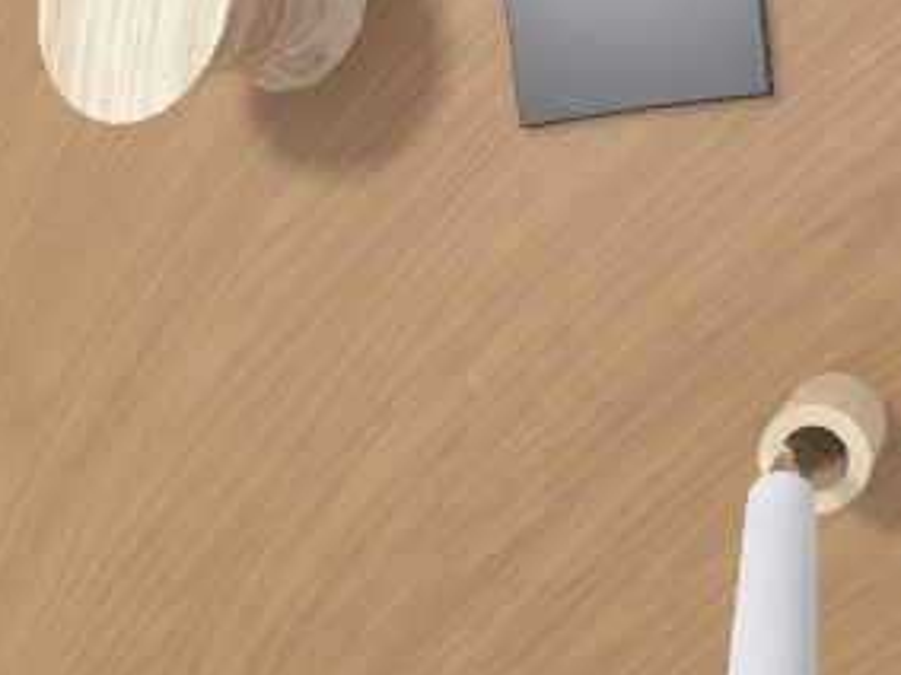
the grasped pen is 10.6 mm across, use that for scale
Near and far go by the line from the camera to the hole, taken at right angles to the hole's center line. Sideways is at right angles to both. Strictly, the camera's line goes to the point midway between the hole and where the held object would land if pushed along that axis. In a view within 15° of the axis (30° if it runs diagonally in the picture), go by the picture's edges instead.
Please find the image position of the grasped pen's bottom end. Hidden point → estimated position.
(785, 447)
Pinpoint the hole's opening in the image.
(814, 459)
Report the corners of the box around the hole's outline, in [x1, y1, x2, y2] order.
[779, 425, 849, 492]
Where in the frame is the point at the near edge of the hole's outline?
(832, 431)
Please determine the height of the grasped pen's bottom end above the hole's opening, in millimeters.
11.2 mm
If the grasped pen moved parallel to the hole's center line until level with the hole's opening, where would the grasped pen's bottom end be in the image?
(797, 431)
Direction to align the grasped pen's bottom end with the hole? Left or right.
right
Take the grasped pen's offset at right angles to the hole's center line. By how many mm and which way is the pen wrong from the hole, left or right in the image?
5.2 mm left
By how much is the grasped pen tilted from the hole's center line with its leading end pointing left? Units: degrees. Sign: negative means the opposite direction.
+13
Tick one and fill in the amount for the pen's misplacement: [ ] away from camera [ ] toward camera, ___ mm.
Toward camera, 2.7 mm
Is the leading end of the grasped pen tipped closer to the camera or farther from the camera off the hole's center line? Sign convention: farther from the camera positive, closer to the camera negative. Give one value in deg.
-4
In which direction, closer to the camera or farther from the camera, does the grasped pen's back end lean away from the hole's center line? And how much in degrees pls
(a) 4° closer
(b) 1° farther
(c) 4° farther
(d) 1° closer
c
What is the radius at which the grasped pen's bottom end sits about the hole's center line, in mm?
5.9 mm
